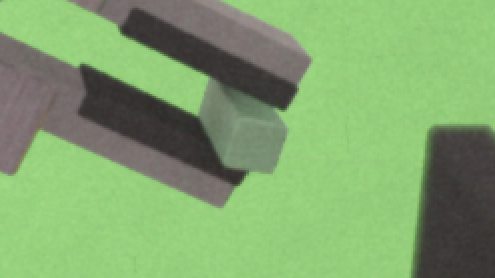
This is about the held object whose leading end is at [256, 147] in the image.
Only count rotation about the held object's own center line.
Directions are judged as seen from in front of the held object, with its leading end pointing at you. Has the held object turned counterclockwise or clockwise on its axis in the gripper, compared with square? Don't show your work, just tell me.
counterclockwise

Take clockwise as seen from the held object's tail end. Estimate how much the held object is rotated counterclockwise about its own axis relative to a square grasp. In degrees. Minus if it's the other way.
-13

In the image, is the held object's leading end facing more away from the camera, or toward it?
toward

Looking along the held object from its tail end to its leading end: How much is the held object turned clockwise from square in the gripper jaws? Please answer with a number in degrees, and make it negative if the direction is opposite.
13

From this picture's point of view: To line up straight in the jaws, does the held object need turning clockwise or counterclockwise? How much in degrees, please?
13 deg clockwise
